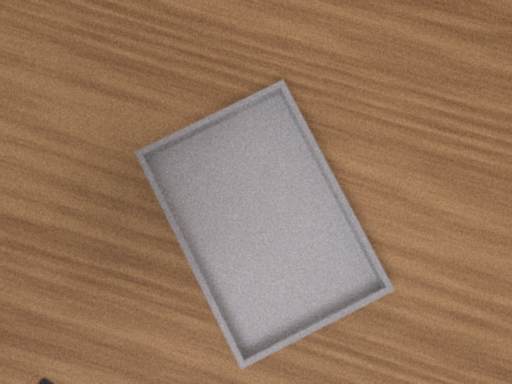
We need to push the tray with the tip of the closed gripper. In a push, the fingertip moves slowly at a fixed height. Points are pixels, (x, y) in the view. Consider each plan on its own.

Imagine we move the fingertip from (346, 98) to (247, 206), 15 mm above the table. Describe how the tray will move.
It slides, and turns counterclockwise by about 25° (seen from above).

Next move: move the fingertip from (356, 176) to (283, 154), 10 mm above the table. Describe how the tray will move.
It slides, and turns counterclockwise by about 20° (seen from above).

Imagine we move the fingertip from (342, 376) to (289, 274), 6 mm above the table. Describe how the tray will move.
It slides along with almost no turn.
